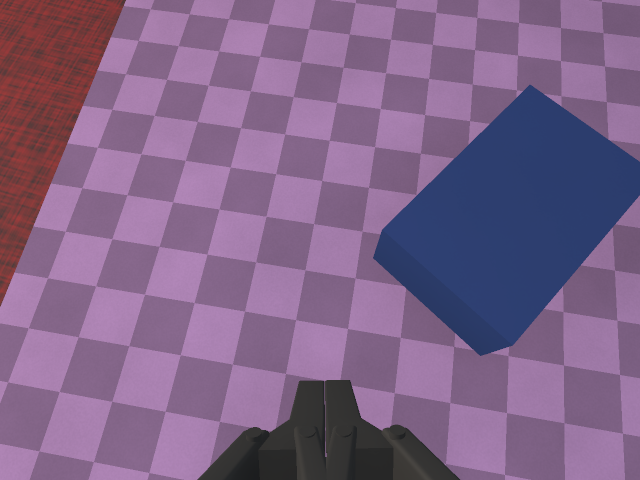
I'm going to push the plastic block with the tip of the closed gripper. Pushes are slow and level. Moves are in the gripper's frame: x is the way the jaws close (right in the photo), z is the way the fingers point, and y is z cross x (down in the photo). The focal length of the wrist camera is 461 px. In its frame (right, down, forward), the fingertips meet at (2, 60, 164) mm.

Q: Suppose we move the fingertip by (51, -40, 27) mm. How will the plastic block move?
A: It slides along with almost no turn.

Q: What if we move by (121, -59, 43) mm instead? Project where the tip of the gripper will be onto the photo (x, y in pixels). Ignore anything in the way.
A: (613, 215)

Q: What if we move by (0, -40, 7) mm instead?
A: (322, 295)

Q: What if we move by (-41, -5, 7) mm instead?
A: (213, 387)
